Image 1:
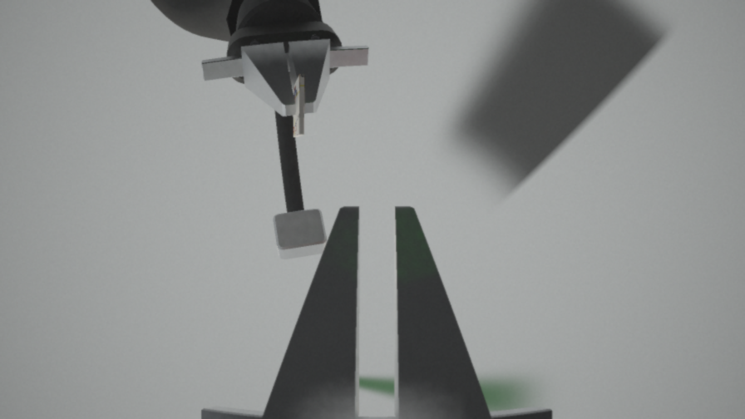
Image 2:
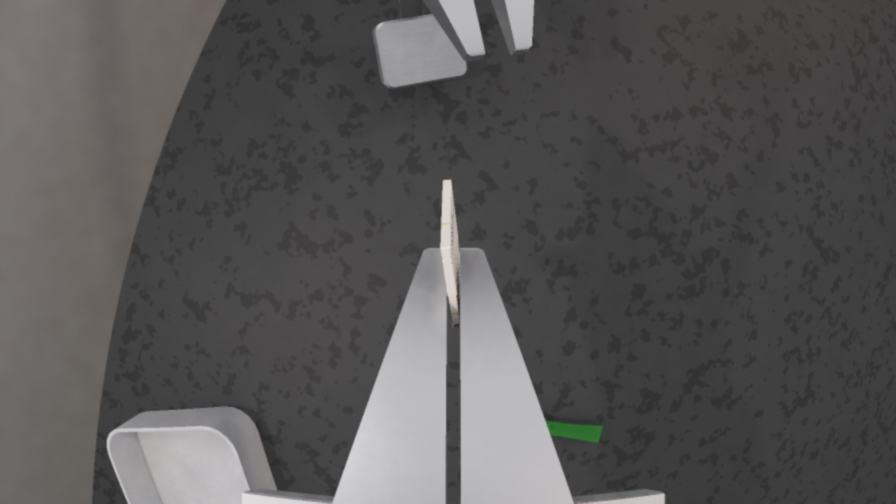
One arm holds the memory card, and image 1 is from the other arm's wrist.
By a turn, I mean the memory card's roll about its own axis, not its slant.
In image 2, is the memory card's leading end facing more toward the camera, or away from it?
Away
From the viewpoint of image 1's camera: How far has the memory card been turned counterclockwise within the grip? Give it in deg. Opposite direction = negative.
-6
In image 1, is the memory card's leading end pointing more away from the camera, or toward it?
Toward
